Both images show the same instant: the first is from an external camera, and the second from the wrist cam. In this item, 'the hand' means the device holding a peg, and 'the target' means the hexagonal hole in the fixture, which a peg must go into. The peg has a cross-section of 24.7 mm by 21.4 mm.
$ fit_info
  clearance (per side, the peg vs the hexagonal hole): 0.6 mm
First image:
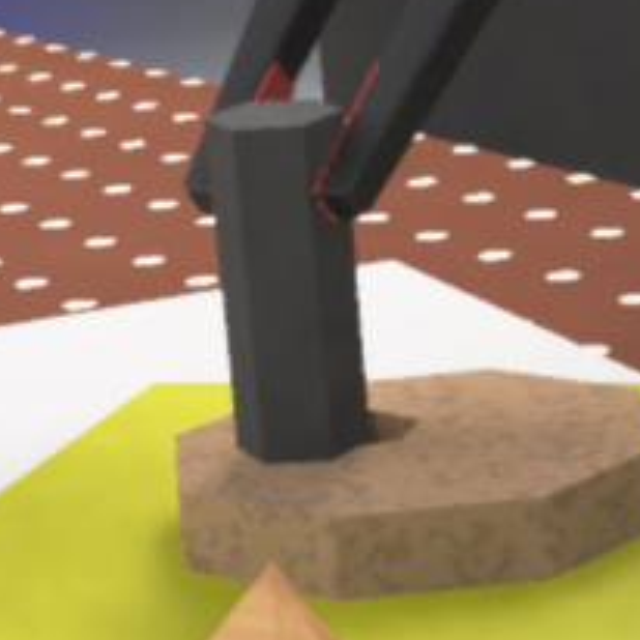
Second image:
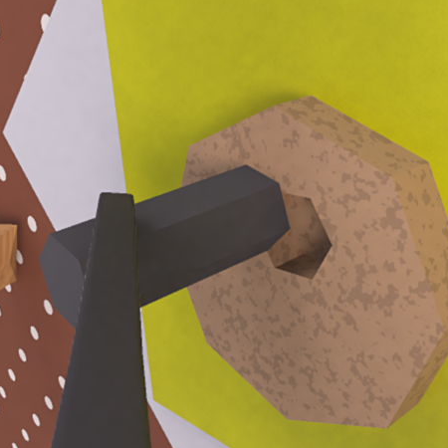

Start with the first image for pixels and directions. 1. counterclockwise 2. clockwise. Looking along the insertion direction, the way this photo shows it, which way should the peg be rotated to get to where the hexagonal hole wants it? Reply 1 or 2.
1
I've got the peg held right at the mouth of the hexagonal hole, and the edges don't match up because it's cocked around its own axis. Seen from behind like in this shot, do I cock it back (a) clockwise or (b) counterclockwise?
b
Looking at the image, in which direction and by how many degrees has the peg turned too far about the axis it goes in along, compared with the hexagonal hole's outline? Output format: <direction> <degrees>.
clockwise 16
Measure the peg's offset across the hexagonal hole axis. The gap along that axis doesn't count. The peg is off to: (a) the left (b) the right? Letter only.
a
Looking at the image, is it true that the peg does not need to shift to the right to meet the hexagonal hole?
No
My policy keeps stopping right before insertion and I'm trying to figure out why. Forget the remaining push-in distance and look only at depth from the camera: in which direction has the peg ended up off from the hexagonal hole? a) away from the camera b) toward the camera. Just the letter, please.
b
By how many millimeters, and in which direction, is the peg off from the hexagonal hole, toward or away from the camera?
8.5 mm toward the camera
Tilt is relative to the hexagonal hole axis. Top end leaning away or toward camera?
toward
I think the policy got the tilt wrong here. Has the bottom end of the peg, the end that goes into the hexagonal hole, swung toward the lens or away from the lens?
away
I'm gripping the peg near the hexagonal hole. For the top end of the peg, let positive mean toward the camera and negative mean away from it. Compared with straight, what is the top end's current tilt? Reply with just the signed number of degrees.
3
